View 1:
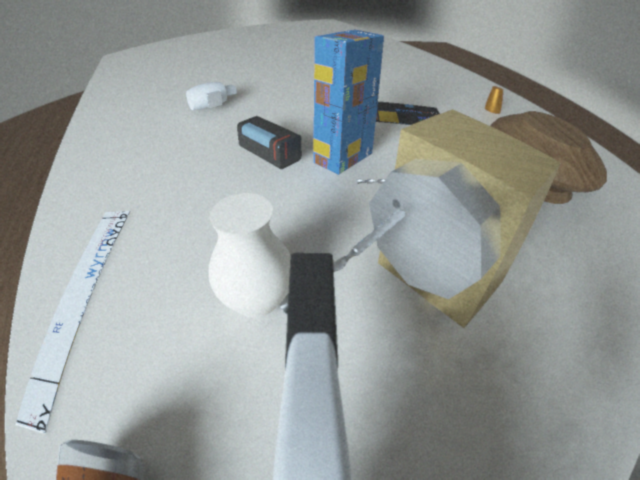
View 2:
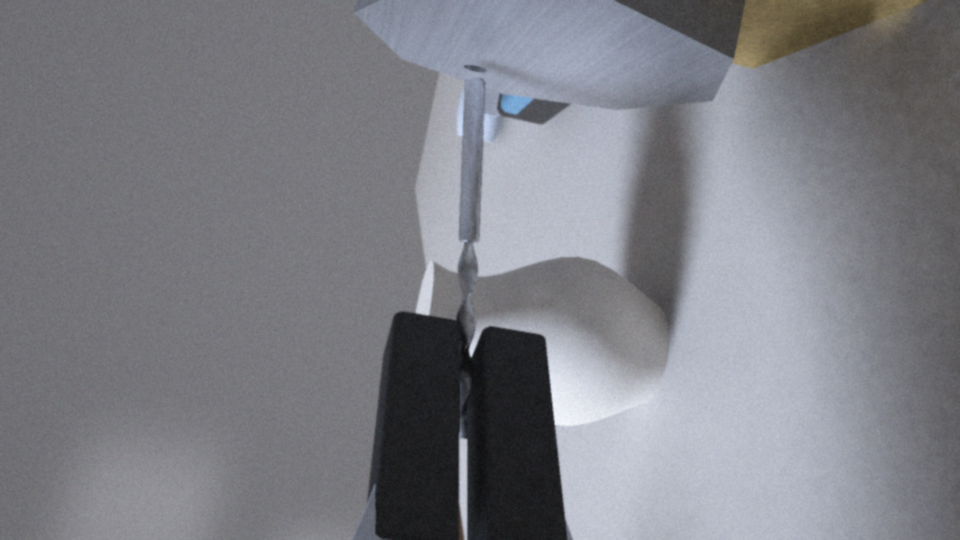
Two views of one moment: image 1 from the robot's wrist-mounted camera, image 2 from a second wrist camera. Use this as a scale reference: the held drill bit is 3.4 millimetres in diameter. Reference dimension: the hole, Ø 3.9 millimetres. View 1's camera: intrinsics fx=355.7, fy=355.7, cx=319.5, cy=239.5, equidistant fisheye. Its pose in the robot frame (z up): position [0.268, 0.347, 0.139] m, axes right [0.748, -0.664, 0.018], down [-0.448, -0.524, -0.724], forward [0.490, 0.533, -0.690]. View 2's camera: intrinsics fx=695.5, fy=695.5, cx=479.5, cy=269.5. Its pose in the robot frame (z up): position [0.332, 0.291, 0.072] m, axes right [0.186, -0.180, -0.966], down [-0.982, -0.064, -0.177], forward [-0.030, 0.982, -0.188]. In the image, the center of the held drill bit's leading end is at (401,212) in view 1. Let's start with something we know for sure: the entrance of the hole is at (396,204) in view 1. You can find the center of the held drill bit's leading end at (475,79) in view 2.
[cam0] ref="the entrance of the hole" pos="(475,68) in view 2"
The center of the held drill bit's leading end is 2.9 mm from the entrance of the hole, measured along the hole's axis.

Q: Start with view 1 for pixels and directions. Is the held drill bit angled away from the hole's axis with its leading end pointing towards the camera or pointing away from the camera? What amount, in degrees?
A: 6° towards
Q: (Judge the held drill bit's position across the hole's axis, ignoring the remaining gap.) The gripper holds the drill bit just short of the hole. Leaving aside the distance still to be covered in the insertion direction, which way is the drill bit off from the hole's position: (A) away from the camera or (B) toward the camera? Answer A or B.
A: B
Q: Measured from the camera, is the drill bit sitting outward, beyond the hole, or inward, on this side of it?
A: Inward
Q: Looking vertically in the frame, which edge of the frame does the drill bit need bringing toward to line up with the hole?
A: The top edge
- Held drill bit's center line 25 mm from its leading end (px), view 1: (355,251)
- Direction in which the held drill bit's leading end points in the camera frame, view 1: [0.73, -0.56, 0.39]
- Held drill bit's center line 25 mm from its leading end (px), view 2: (469,238)
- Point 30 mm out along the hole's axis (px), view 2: (441,247)
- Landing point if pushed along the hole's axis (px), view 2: (478,61)
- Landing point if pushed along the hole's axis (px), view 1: (406,209)
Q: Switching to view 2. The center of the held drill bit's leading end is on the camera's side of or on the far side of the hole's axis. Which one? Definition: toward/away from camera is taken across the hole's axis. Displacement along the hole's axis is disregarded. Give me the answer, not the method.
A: Camera's side
